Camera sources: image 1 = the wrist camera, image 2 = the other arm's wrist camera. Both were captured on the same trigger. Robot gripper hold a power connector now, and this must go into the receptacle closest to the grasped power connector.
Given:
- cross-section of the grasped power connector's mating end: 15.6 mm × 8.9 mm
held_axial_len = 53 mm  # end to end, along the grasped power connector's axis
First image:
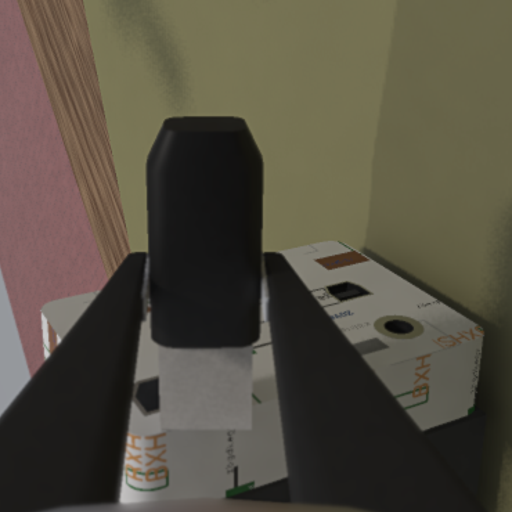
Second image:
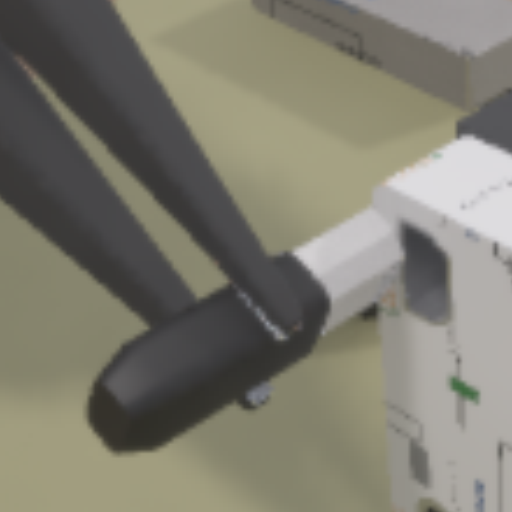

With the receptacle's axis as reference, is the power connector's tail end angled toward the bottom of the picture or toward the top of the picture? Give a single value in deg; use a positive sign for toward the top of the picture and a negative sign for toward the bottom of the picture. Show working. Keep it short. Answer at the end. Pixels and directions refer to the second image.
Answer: Tip at x=378, y=254
50 mm back along its center line: x=125, y=406
If it were straight, that would be at x=125, y=406
The difference has a component of 0.0 px toward the bottom of the picture
At about 7.03 px/mm, that's 0.0 / 7.03 = 0.0 mm
Its tail end leans asin(0.0 / 50) = 0° that way
=> 0
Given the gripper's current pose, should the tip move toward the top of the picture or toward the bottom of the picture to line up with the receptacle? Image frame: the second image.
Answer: Down
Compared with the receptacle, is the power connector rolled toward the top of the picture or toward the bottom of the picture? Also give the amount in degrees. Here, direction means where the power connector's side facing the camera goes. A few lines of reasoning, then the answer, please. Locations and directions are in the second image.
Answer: Across its tip, its midline runs from x=359, y=234 to x=396, y=275
Matched to the receptacle, that would run from x=358, y=244 to x=398, y=265
So it's rolled about 27° toward the bottom of the picture
=> 27 deg down
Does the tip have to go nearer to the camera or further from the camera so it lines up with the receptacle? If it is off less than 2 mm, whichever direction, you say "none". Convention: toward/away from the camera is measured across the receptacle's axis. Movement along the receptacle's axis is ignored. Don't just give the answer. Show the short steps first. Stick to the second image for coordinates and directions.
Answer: The second image: tip at x=378, y=254, receptacle at x=426, y=276
The first image: tip at x=205, y=415, receptacle at x=177, y=388
Let g be the gap along the axis, d the offset away from the second image's camera, and s the offset downward in the second image
s ≈ -6.8 mm
In the second image it looks 4.6 mm out along the axis: 0.83 g + 0.56 d + 0.01 s = 4.6
In the first image it looks 5.0 mm across the axis (right is positive): 0.93 d + 0.37 s = 5.0
Solving: g = 0.2 mm, d = 8.1 mm
=> Nearer
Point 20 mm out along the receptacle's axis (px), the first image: x=175, y=291
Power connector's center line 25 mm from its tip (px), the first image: x=205, y=287
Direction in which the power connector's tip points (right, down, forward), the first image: [0.00, 0.93, 0.35]
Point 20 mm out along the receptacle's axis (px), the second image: x=330, y=336
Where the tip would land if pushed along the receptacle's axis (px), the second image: x=378, y=254
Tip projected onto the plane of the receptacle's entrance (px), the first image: x=205, y=416
